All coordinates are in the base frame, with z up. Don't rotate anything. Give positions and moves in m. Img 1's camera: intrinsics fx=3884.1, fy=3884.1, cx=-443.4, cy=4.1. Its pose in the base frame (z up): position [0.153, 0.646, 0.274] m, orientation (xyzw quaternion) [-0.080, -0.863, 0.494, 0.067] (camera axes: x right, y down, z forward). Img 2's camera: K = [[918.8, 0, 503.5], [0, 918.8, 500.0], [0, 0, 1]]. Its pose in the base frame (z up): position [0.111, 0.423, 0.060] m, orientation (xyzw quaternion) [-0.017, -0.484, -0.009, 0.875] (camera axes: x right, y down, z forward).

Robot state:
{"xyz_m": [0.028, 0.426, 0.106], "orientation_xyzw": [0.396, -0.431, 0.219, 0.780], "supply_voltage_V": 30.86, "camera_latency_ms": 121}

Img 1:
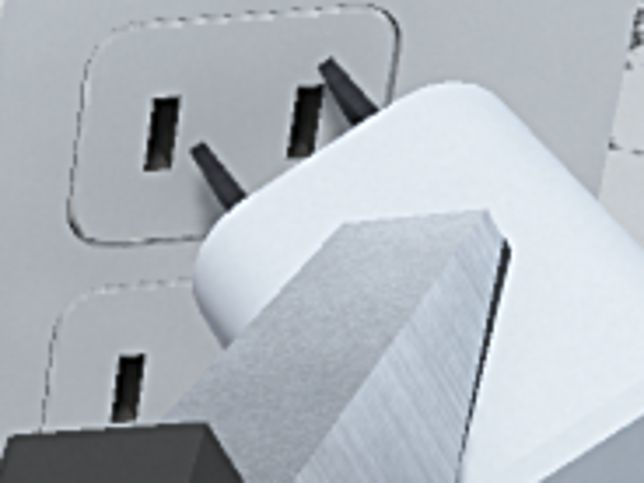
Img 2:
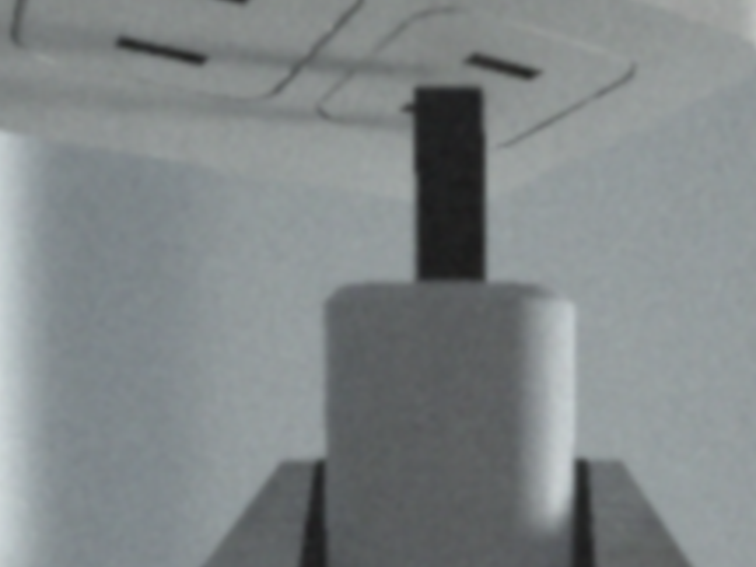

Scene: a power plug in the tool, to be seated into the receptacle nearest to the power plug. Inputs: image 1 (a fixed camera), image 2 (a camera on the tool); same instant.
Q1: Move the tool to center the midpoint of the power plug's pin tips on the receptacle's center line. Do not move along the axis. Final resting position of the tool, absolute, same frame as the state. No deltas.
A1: [0.031, 0.426, 0.106]

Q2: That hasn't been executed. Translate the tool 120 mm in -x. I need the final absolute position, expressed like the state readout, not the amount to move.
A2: [-0.092, 0.426, 0.106]
